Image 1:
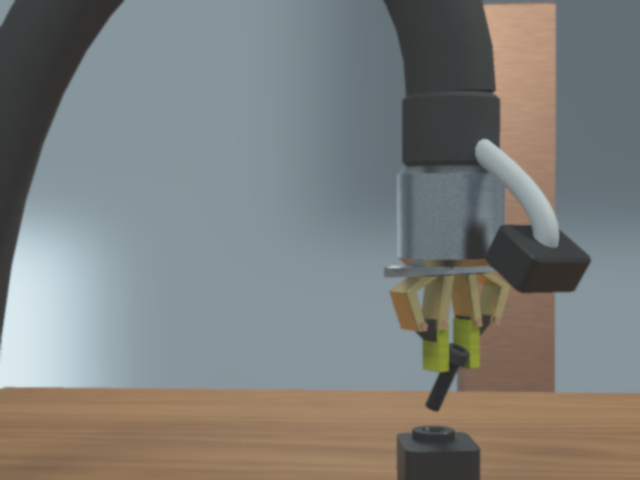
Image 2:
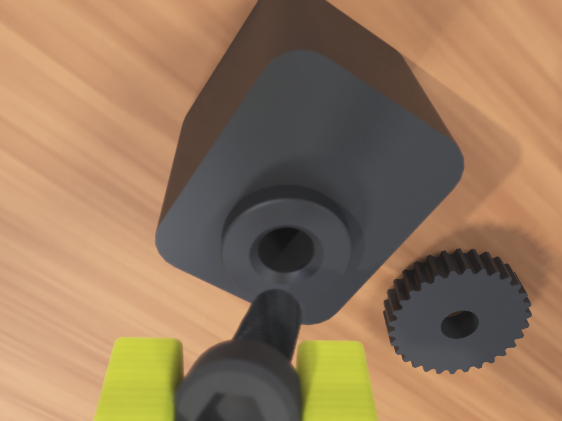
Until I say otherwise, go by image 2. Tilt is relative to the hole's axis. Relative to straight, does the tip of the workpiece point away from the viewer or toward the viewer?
away
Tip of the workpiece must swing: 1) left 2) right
1
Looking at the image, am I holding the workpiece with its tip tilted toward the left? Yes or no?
No
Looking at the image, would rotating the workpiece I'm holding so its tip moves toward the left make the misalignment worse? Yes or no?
No
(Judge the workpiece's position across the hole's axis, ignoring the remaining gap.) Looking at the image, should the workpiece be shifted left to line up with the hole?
No
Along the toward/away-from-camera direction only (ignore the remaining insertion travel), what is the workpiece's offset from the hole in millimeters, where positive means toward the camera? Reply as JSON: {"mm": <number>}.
{"mm": -3.8}
